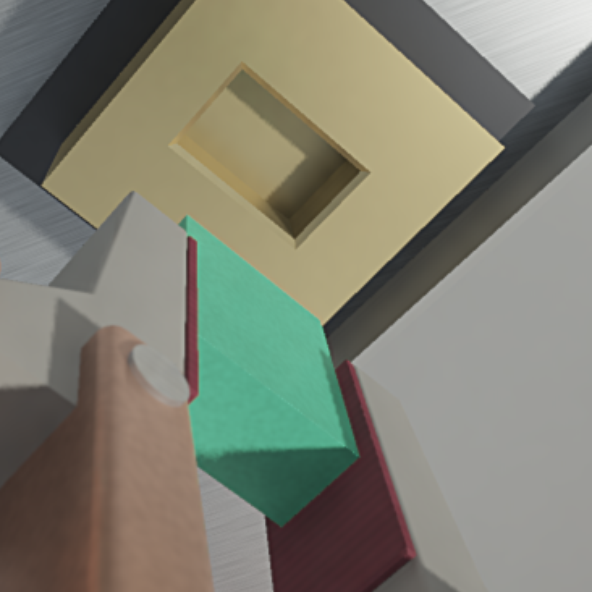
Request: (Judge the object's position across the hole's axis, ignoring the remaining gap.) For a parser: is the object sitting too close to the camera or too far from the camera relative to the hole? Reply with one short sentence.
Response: It is too far from the camera.

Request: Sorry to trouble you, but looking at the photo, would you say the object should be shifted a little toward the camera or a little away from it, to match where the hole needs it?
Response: toward

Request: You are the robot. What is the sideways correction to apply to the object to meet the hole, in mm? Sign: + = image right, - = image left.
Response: +9.5 mm

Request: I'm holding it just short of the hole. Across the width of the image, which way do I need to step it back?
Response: To the right.
